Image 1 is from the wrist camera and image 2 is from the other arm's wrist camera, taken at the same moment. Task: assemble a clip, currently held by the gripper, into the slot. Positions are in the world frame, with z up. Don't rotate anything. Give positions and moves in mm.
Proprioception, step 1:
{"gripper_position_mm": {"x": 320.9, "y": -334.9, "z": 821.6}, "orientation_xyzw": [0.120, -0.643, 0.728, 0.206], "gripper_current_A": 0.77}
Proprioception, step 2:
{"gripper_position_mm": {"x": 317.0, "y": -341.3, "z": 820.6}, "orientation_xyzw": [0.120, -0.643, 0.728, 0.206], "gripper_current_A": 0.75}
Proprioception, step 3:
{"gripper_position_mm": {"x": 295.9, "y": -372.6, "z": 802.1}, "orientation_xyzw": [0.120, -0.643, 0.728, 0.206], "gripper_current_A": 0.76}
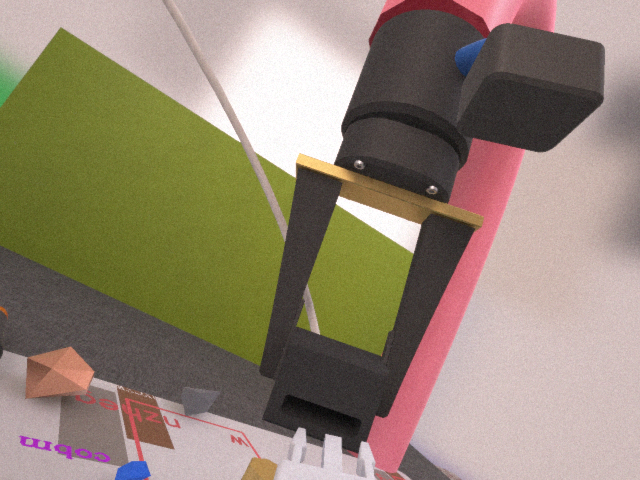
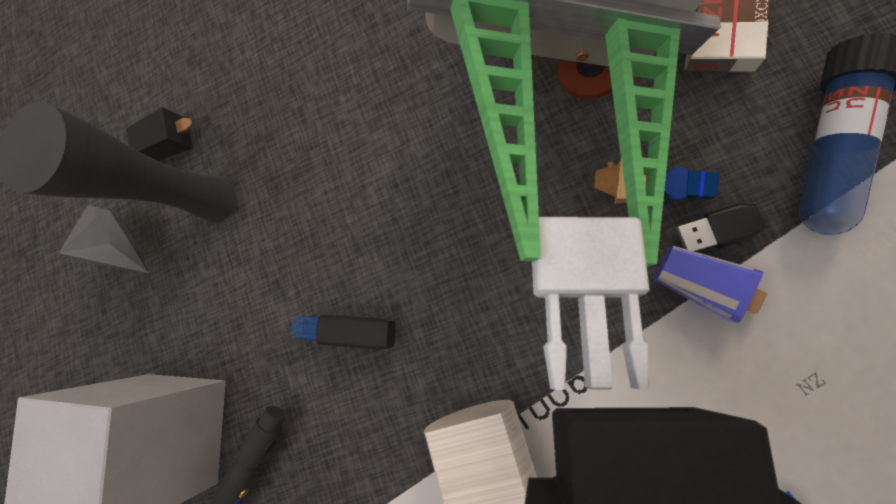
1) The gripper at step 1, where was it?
{"x": 320.9, "y": -334.9, "z": 821.6}
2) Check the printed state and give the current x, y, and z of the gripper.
{"x": 295.9, "y": -372.6, "z": 802.1}
